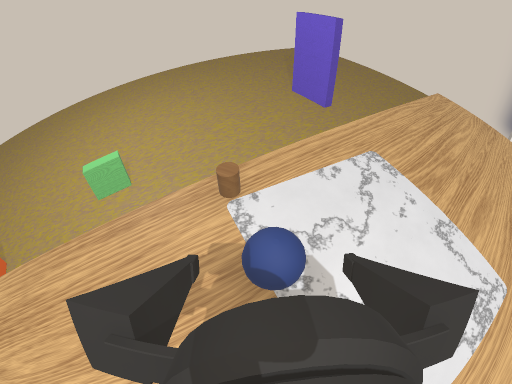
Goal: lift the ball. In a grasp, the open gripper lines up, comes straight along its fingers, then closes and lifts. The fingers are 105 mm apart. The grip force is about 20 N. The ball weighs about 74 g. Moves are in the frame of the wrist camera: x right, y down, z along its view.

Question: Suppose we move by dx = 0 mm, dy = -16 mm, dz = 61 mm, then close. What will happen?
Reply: It slips out of the fingers as they lift.

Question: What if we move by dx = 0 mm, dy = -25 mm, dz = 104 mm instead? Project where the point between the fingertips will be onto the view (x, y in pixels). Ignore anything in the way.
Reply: [266, 216]

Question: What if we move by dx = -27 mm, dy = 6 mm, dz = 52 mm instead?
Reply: [239, 254]

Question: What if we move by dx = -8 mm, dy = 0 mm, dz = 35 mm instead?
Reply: [259, 253]

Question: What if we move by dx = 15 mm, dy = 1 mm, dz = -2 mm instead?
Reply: [293, 267]
